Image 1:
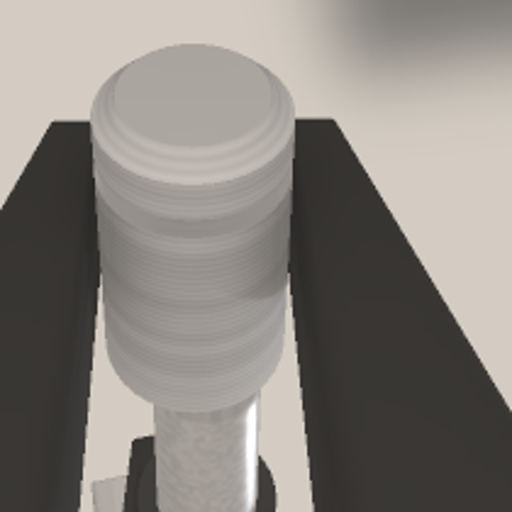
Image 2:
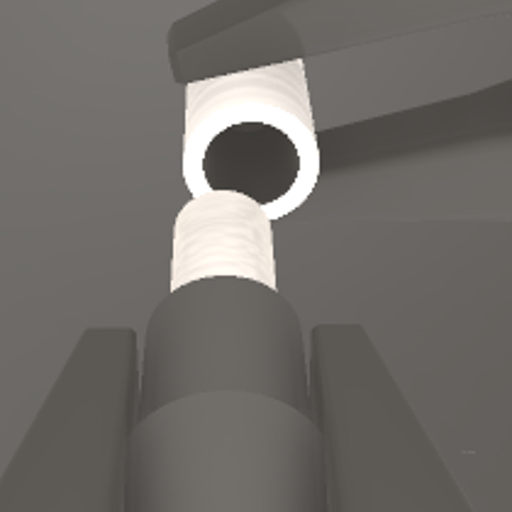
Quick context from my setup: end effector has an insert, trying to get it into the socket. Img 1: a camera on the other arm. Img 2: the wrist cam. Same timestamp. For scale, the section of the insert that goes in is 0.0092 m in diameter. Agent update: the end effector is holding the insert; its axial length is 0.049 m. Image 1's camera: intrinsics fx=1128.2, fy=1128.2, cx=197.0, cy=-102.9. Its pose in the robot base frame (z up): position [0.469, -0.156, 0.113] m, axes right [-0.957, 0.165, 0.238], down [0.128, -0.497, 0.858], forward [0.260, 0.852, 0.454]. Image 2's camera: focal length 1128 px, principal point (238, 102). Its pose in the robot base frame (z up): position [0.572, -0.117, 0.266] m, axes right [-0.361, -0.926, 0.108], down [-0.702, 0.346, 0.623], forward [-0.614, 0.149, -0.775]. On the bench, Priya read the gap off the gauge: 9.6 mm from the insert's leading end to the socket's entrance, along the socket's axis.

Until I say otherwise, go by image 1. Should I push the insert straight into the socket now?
Not yet. Shift the insert 0.9 mm left and 3.3 mm toward the camera. Then slide it straight in.
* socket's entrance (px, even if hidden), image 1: (194, 332)
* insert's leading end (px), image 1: (206, 377)
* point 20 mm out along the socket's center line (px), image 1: (196, 487)
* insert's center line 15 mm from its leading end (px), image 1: (206, 484)
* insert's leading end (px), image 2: (222, 229)
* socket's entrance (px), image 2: (251, 164)
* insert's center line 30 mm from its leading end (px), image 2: (225, 458)
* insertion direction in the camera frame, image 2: [-0.02, -0.44, 0.90]
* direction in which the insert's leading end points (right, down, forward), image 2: [-0.02, -0.44, 0.90]
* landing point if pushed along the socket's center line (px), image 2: (222, 178)
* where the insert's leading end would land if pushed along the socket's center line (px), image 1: (206, 298)
